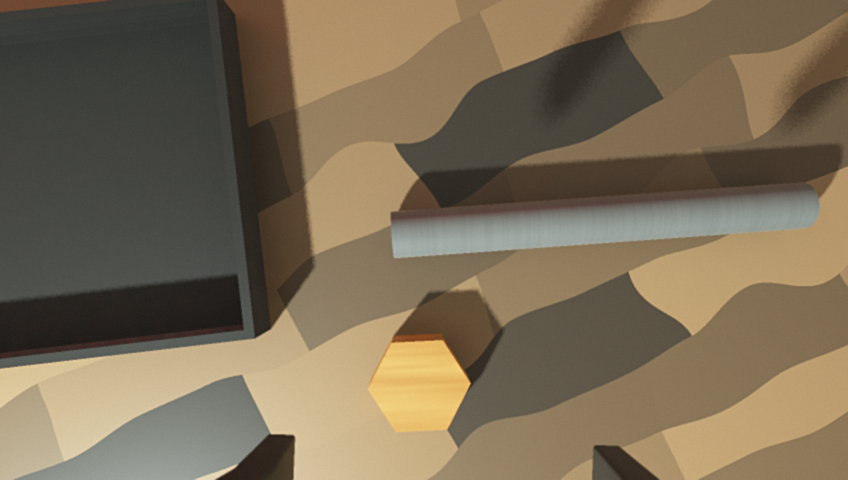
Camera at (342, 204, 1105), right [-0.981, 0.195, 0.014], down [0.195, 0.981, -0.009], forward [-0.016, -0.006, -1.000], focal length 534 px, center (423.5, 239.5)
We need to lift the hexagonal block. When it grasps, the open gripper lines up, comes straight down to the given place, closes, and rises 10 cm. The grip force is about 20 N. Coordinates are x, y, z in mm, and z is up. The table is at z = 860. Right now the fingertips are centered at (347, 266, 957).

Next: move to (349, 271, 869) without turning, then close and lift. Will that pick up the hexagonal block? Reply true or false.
true
